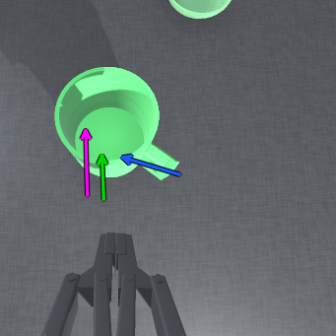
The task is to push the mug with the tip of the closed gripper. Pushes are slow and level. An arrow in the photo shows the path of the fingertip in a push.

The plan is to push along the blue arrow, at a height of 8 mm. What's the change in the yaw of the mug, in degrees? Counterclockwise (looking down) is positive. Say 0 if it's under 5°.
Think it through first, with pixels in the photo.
The push goes from [179, 174] to [122, 157].
In the photo, it goes mostly left.
The center of mass is at [113, 134]. Projected to the push's height, it's at [113, 141].
The push's line passes below the center of mass.
Pushing left, below the center of mass, turns it clockwise.
Answer: -26
